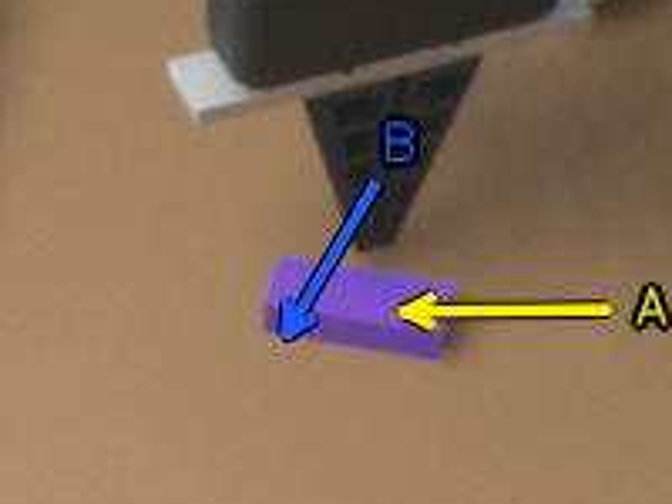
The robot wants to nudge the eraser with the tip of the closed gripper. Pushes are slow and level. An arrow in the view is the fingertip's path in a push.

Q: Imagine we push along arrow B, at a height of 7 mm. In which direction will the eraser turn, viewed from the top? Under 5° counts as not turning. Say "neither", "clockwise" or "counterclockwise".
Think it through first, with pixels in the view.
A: The push goes from [375, 184] to [286, 334].
In the view, it goes mostly down.
The center of mass is at [359, 308].
The push's line passes left of the center of mass.
Pushing down, left of the center of mass, turns it counterclockwise.
Answer: counterclockwise
